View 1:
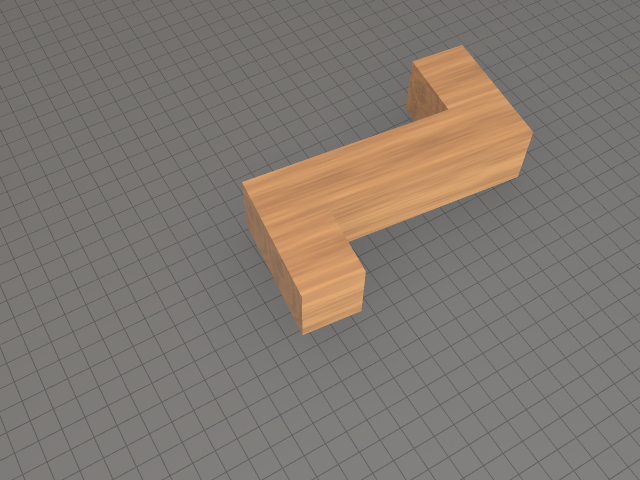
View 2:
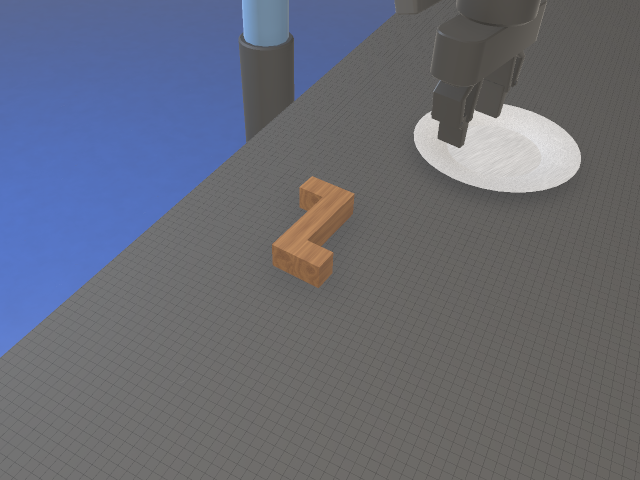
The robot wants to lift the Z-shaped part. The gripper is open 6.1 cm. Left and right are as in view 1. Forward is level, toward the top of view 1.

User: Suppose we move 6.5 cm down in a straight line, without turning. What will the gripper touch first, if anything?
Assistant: Nothing
